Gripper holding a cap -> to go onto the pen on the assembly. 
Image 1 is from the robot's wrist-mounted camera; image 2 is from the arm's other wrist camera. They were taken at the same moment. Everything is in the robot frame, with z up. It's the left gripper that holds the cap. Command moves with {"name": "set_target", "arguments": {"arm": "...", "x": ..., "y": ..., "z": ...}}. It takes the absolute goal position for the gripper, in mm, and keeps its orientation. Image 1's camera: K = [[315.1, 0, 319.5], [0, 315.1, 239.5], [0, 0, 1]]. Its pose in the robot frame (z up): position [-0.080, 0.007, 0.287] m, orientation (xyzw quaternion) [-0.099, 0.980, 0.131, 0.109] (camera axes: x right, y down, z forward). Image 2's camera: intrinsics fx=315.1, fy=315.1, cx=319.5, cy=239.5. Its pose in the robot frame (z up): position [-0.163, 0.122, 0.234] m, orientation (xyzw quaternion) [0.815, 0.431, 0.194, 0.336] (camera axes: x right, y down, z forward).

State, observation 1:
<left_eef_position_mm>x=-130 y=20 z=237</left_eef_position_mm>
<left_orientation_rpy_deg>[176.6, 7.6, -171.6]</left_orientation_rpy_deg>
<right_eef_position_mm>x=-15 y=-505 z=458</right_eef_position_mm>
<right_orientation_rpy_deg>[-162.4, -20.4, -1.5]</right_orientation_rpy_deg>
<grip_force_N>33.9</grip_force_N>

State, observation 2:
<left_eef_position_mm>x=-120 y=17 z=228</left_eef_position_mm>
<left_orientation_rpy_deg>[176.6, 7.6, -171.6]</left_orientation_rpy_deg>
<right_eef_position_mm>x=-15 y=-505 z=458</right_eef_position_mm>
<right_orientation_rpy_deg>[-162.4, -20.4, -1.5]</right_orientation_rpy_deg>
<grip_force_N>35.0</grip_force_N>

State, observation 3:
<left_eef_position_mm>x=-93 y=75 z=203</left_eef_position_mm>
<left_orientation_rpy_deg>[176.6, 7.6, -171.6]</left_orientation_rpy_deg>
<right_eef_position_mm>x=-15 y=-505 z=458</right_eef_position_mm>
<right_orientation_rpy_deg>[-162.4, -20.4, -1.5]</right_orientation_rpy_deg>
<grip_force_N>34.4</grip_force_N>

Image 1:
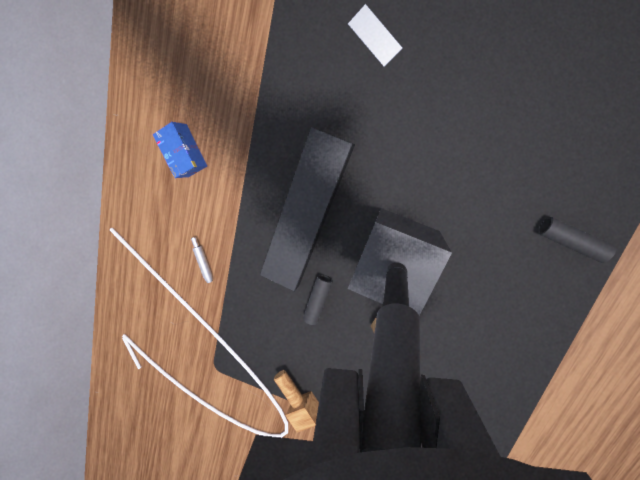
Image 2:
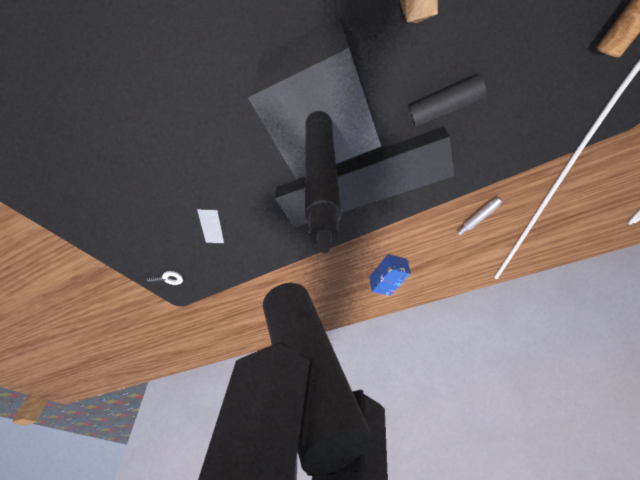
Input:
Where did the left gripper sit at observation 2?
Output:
x=-120 y=17 z=228
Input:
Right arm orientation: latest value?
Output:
[-162.4, -20.4, -1.5]
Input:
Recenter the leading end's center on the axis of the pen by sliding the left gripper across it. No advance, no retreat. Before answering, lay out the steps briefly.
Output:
Now at x=-93 y=75 z=203
Move by x=-3 y=18 z=0
x: -93 - 3 = -96
y: 75 + 18 = 93
z: 203 + 0 = 203
Answer: {"name": "set_target", "arguments": {"arm": "left", "x": -96, "y": 93, "z": 203}}
